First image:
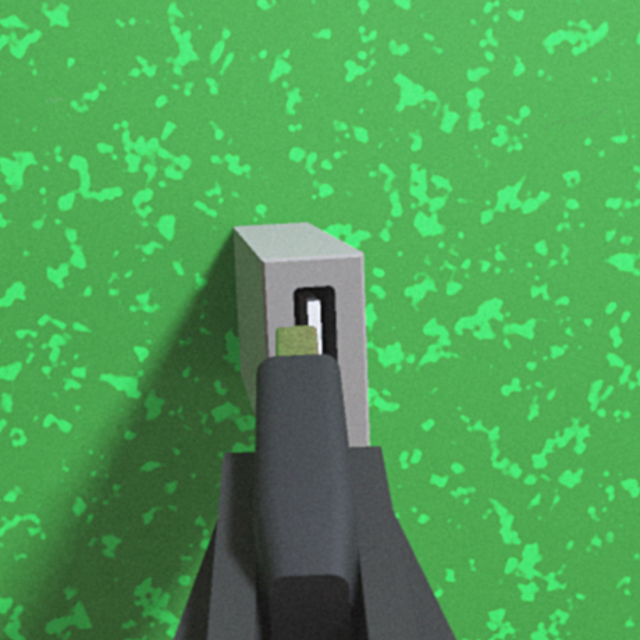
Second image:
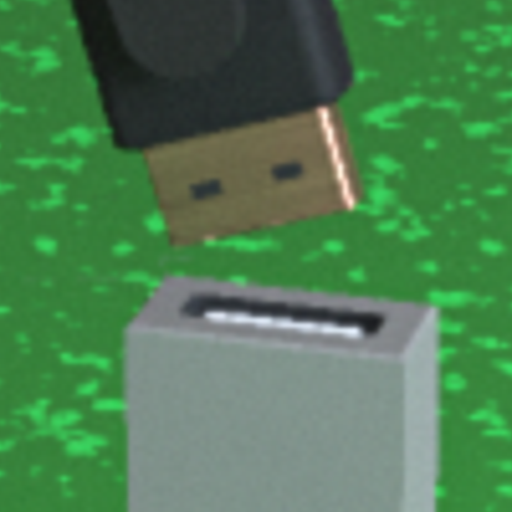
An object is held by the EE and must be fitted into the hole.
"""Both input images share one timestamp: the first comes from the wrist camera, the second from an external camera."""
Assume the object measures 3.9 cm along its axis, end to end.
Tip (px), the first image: [299, 391]
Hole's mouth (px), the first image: [316, 359]
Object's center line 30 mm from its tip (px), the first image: [308, 572]
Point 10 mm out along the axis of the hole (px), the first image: [329, 377]
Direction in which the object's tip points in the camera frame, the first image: [0.01, -0.47, 0.88]
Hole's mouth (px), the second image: [282, 314]
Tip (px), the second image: [268, 222]
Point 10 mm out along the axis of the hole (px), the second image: [282, 206]
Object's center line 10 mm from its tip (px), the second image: [235, 111]
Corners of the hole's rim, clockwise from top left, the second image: [192, 292], [388, 315], [374, 337], [176, 314]
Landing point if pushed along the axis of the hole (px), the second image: [268, 298]
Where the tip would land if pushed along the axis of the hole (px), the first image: [291, 378]
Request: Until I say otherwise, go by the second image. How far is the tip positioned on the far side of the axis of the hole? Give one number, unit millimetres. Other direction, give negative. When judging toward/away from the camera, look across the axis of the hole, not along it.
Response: 4
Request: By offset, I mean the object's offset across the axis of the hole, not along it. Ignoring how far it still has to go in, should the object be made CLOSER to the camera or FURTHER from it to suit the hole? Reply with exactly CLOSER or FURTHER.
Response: CLOSER
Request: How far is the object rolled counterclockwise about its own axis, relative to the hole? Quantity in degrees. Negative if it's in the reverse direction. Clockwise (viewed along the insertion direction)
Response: 1.5
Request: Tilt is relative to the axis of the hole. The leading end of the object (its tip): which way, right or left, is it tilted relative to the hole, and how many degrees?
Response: Right, 16.3°
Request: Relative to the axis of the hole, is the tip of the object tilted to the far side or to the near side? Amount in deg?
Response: Near side, 11.1°
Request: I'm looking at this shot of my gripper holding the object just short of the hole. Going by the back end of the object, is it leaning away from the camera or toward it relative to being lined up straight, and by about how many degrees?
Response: Away from the camera, 11.1°
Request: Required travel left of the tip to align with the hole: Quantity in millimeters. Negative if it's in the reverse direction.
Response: -1
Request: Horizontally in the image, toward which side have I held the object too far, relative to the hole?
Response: The left.
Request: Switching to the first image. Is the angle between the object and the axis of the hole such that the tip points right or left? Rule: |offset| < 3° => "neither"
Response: Right
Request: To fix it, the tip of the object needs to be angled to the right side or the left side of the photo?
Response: It needs to be angled to the left side.
